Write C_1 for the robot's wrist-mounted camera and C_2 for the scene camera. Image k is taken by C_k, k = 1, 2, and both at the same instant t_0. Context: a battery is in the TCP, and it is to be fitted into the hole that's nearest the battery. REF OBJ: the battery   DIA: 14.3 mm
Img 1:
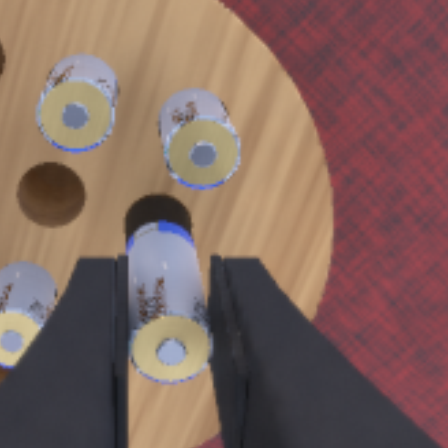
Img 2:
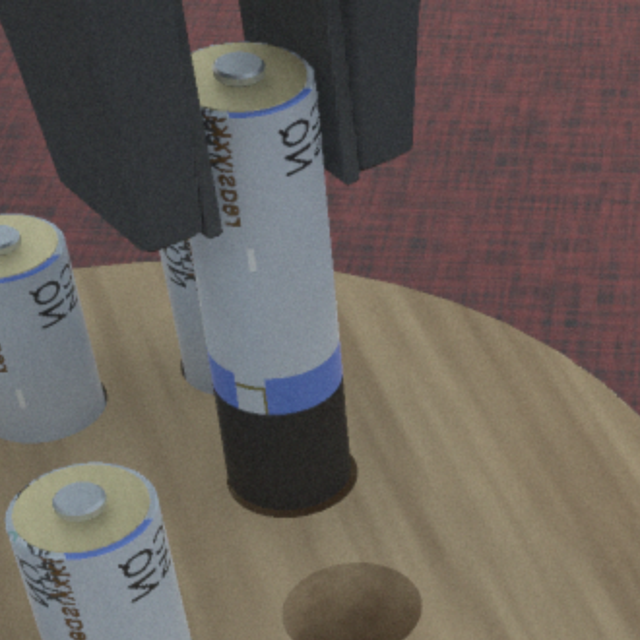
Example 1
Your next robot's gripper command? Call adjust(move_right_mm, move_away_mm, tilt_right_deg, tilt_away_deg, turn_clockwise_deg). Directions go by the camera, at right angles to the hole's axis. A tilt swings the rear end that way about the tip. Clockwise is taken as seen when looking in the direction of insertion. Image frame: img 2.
adjust(0.3, -0.3, -2, 2, 0)
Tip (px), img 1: (157,225)
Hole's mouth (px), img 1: (157,225)
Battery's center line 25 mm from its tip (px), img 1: (163,278)
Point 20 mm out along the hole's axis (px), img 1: (161,263)
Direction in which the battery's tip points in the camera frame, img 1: [0.01, -0.52, 0.85]
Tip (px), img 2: (289,471)
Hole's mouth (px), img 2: (292,475)
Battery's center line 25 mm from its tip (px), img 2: (267,292)
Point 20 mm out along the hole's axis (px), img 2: (269,332)
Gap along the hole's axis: 0.4 mm
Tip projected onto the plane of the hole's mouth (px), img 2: (290,474)
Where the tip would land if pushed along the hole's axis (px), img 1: (157,224)
